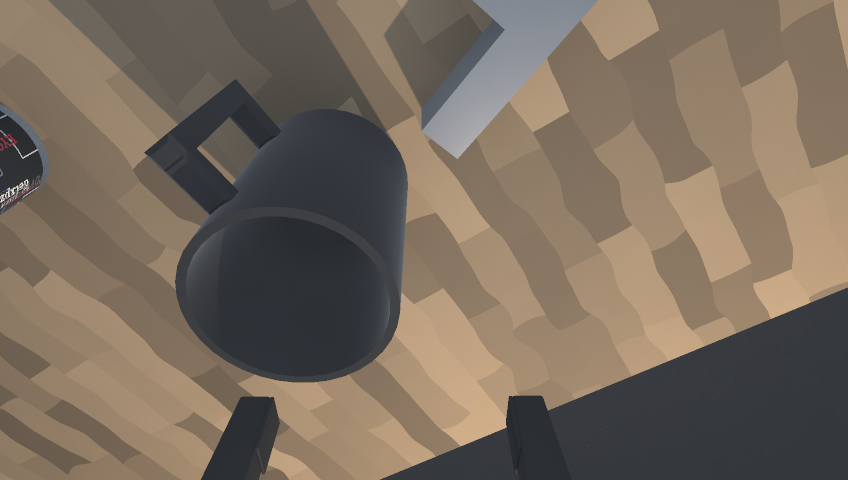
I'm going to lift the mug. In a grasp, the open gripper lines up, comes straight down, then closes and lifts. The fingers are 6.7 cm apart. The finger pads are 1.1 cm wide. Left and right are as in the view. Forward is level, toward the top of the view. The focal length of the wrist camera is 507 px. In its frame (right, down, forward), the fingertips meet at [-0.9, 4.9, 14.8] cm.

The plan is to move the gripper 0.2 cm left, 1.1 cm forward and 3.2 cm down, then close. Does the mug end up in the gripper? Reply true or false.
false

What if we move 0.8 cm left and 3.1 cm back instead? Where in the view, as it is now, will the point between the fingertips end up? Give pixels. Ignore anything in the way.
[369, 475]

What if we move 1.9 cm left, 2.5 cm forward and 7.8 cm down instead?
[352, 209]
